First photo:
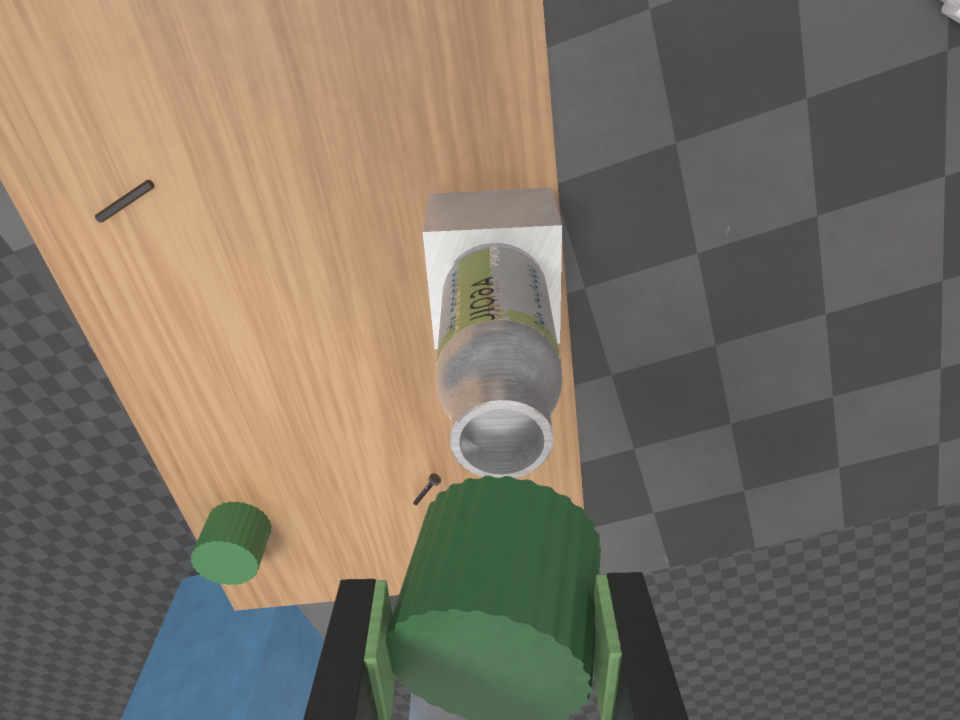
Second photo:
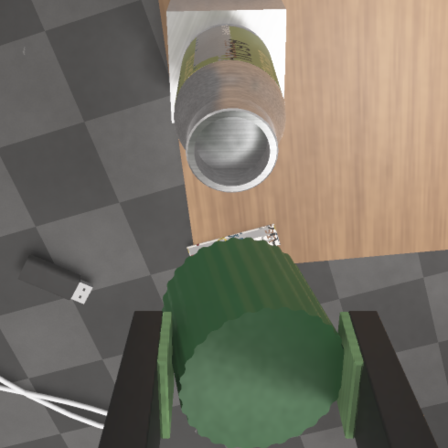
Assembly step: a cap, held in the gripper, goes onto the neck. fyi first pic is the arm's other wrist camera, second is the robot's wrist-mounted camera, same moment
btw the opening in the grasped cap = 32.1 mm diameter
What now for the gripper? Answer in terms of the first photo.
Swing the cap's tail end 11° right and 3° to the near side, pivoting on its leading end. Move the cap 1.1 mm left and 18.6 mm to the far side. Then push it straight on.
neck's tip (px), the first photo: (501,442)
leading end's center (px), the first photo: (510,538)
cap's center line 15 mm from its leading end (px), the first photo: (498,599)
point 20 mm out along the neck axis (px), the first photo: (504,492)
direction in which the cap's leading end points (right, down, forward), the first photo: [0.19, -0.59, 0.78]
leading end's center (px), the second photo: (233,301)
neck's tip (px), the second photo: (232,152)
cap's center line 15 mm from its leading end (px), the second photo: (248,337)
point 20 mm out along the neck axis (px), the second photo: (233,180)
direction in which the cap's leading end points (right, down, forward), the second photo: [-0.20, -0.34, 0.92]
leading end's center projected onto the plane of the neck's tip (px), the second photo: (229,202)
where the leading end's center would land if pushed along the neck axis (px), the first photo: (503,391)
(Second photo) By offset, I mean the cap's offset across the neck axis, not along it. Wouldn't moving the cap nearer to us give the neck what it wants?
Yes
